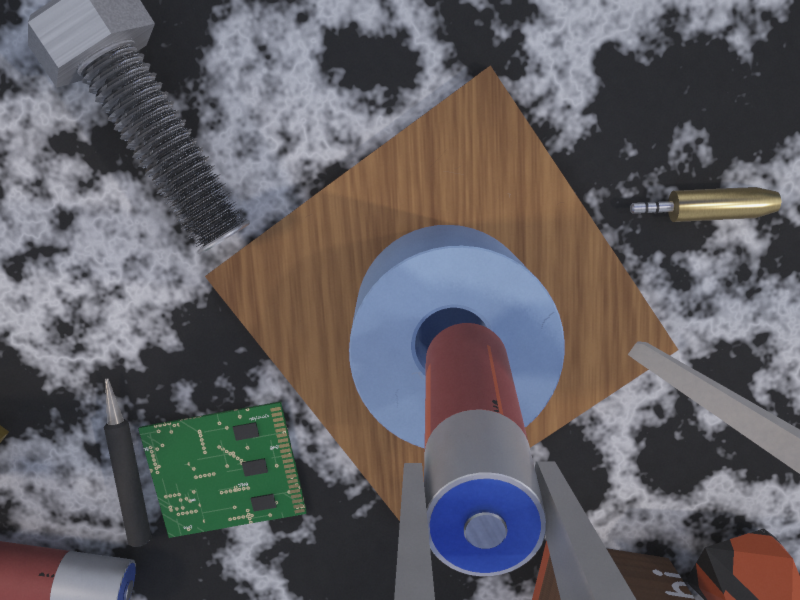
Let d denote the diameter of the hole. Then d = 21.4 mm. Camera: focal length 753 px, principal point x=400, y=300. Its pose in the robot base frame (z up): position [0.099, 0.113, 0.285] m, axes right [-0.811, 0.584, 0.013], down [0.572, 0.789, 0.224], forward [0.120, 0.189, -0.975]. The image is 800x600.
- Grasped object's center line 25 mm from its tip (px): x=471, y=405
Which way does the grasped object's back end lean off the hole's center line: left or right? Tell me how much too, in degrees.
4.7° left
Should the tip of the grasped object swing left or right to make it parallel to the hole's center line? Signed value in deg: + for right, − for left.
-4.7
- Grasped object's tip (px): x=466, y=360
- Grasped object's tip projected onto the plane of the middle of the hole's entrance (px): x=460, y=342
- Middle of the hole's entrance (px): x=453, y=345
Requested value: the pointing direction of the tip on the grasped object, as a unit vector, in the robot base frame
[-0.11, -0.06, -0.99]
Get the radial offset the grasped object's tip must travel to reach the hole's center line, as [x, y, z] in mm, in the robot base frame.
[2.2, -0.4, 0.0]
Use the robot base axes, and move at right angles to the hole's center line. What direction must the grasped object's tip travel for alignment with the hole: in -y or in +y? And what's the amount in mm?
0 mm
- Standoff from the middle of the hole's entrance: 17 mm
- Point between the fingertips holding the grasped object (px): x=478, y=473
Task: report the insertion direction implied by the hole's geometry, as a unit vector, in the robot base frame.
[0.00, 0.00, -1.00]
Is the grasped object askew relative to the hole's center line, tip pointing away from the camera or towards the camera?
Towards
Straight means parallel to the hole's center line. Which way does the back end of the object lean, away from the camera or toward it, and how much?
Away from the camera, 5.2 degrees.
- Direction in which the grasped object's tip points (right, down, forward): [0.04, -0.33, 0.94]
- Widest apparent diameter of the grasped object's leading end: 81 px
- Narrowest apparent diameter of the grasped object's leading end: 74 px
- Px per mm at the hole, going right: 3.6
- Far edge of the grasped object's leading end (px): x=477, y=395
